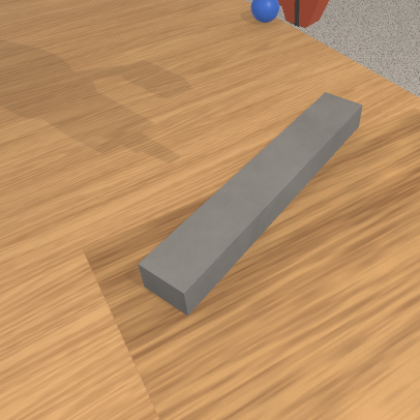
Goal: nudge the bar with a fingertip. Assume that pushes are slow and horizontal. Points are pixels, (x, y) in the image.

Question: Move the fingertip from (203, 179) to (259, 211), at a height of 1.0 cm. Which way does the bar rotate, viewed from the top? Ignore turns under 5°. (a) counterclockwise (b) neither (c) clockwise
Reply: a
